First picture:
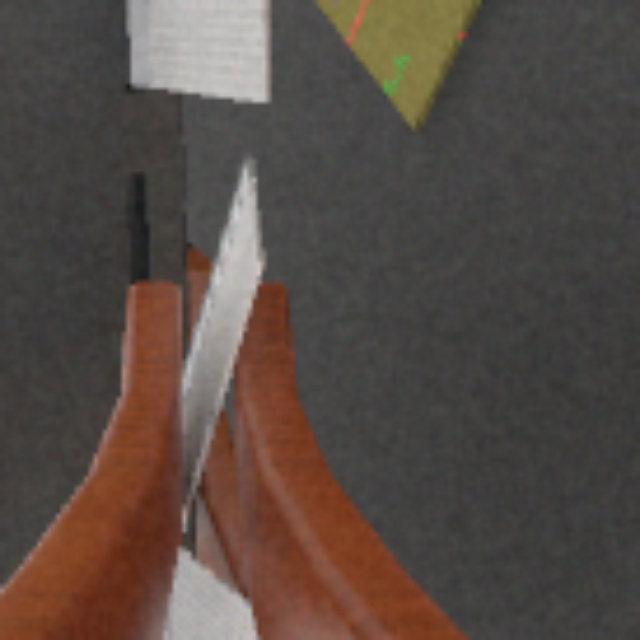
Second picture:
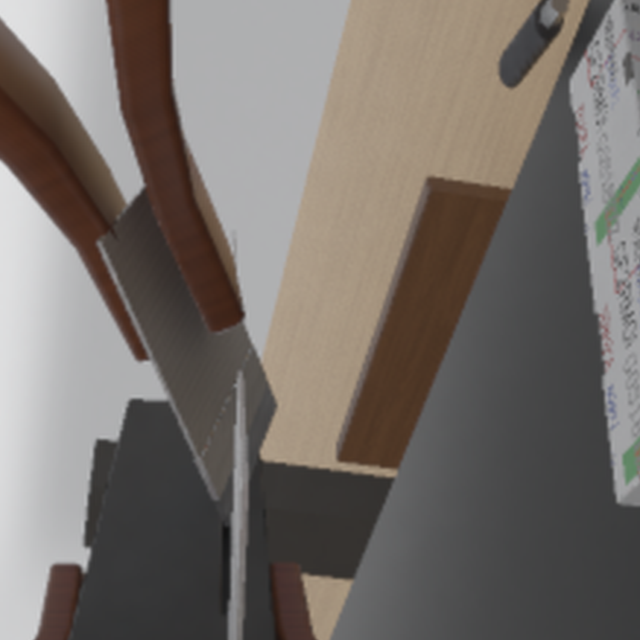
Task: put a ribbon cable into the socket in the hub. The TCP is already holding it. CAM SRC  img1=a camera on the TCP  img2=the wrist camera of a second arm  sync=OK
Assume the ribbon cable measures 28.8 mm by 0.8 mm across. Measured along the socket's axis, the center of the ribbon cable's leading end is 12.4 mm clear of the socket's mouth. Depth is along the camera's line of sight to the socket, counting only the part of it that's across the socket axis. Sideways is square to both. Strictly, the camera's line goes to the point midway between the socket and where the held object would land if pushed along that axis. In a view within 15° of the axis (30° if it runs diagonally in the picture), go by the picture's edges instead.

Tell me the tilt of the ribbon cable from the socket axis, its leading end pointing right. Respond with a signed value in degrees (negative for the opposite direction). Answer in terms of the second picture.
22.4

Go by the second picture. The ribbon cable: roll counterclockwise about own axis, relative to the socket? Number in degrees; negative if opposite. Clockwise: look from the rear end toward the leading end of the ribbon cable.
-16.0

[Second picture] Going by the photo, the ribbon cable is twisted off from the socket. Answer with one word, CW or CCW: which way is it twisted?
CW

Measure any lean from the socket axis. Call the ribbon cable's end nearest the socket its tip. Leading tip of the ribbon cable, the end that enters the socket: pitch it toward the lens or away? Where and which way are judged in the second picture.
Toward the lens

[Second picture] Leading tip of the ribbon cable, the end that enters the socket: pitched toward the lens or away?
Away

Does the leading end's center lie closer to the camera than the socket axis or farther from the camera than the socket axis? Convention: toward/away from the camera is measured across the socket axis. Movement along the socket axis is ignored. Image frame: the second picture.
Farther

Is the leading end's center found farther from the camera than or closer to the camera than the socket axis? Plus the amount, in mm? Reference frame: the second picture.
4.5 mm farther

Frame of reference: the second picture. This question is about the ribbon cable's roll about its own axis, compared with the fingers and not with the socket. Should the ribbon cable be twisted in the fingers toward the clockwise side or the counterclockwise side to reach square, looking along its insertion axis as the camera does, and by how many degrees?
the counterclockwise side, 16.0 degrees

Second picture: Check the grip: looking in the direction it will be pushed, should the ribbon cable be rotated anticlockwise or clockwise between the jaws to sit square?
It should be rotated anticlockwise between the jaws.

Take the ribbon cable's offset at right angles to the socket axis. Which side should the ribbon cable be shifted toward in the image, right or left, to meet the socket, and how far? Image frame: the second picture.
Left, 2.7 mm

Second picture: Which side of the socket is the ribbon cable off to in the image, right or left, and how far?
Right, 2.7 mm
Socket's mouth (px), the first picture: [144, 311]
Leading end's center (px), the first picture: [210, 287]
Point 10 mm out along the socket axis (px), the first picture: [177, 328]
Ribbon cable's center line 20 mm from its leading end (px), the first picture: [211, 352]
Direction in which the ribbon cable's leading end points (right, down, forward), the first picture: [0.03, -0.34, 0.94]
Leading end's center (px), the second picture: [253, 461]
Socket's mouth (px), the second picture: [229, 558]
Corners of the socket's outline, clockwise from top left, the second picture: [222, 512], [235, 513], [238, 613], [221, 613]
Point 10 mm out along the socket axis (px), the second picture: [231, 491]
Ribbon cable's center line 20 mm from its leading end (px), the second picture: [197, 329]
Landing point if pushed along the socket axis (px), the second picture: [249, 544]
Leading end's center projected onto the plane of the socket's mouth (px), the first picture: [167, 269]
